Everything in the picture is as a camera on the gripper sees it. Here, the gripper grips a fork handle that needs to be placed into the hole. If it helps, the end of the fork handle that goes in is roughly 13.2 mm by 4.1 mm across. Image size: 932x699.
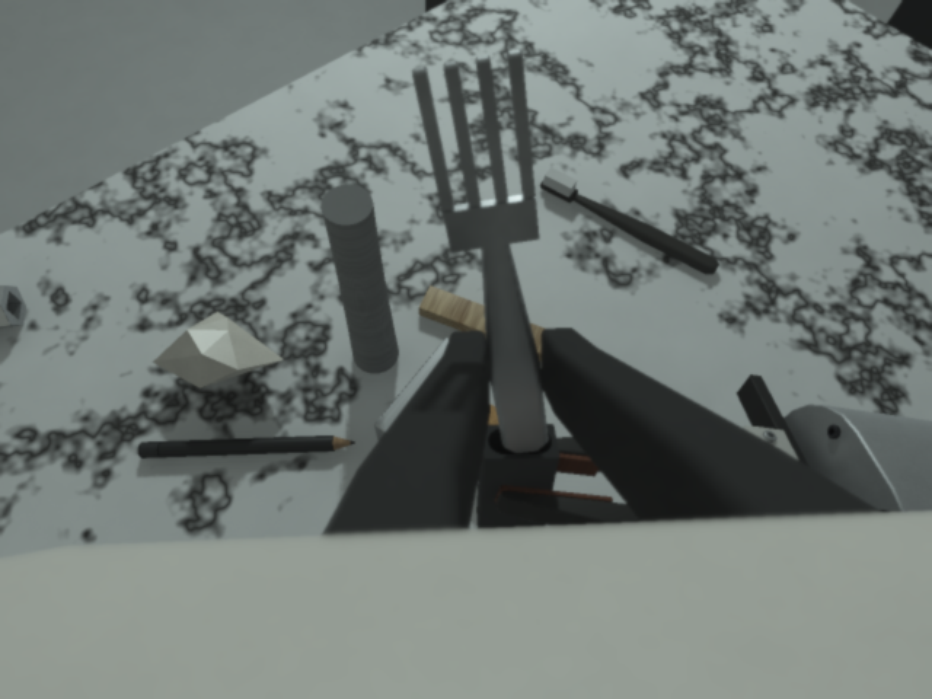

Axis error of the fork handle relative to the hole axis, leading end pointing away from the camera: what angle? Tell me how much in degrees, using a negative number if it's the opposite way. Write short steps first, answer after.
Leading end at (526, 448)
50 mm back along its center line: (507, 328)
If it were straight, that would be at (545, 317)
The difference has a component of 13.1 px nearer to the camera
At about 2.71 px/mm, that's 13.1 / 2.71 = 4.8 mm
Its back end leans asin(4.8 / 50) = 6° that way, so its leading end points further from the camera
Answer: +6

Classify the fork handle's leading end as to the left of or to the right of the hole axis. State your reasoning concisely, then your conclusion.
Leading end at (526, 448), hole at (520, 440)
Gap along the axis ≈ 0.9 mm
Pushed straight in, it lands at (526, 450)
Its miss has a component of 7.5 px to the right
Scale that way ≈ 3.41 px/mm
Offset = 7.5 / 3.41 = 2.2 mm
Answer: right

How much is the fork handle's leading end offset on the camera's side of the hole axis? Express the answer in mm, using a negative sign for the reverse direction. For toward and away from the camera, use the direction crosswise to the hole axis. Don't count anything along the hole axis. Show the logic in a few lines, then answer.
Leading end at (526, 448), hole at (520, 440)
Gap along the axis ≈ 0.9 mm
Pushed straight in, it lands at (526, 450)
Its miss has a component of 8.6 px nearer to the camera
Scale that way ≈ 2.65 px/mm
Offset = 8.6 / 2.65 = 3.2 mm
Answer: +3.2

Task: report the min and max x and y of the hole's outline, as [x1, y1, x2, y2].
[487, 427, 552, 454]

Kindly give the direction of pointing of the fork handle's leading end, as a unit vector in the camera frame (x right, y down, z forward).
[0.16, 0.68, 0.72]

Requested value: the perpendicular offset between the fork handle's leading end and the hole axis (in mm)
3.9
